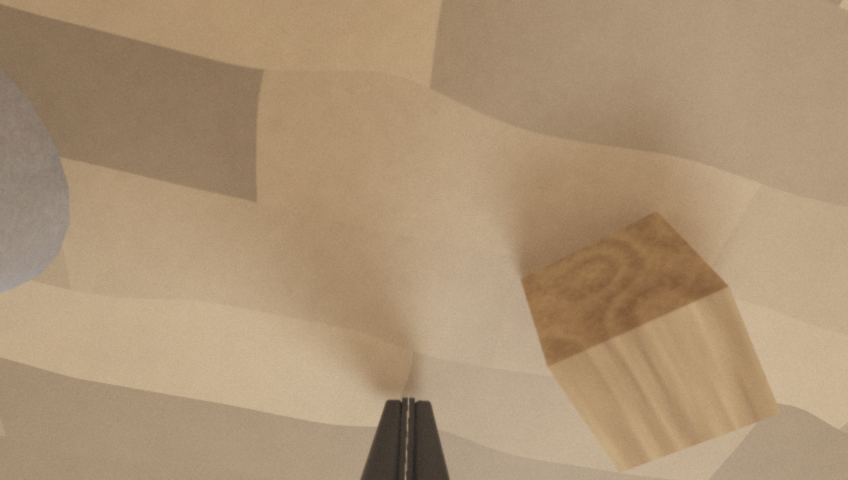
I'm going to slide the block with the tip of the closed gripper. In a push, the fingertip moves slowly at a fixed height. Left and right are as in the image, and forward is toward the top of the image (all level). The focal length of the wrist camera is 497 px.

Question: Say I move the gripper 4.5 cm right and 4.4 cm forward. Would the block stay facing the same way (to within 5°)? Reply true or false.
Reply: false
